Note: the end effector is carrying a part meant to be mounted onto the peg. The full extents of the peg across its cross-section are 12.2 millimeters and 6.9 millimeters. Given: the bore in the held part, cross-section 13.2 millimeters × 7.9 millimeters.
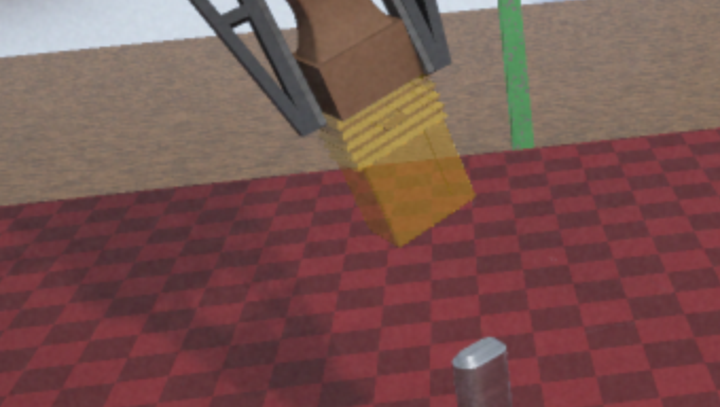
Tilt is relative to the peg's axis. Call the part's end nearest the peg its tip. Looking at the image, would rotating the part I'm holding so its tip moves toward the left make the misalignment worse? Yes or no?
No
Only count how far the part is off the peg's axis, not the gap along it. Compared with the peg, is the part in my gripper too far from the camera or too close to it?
It's too close to the camera.
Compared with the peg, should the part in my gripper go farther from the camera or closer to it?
It should go farther from the camera.
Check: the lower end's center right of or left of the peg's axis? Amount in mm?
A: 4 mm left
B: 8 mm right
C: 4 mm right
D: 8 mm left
D
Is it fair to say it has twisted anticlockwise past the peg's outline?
No
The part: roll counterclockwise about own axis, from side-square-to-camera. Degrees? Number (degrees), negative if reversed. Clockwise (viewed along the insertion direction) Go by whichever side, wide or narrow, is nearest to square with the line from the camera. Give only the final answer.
20
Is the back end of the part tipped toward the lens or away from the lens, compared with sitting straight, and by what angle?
Toward the lens, 8°
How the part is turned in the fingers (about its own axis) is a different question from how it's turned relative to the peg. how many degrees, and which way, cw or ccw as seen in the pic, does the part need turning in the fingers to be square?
12° cw
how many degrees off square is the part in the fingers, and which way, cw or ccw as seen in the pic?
12° ccw
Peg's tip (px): (478, 346)
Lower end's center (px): (422, 213)
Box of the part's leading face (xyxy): [368, 180, 478, 249]
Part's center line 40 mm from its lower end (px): (340, 27)
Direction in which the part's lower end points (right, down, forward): [0.30, 0.84, 0.45]
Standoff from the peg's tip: 30 mm
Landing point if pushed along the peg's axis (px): (440, 357)
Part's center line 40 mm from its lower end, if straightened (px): (396, 5)
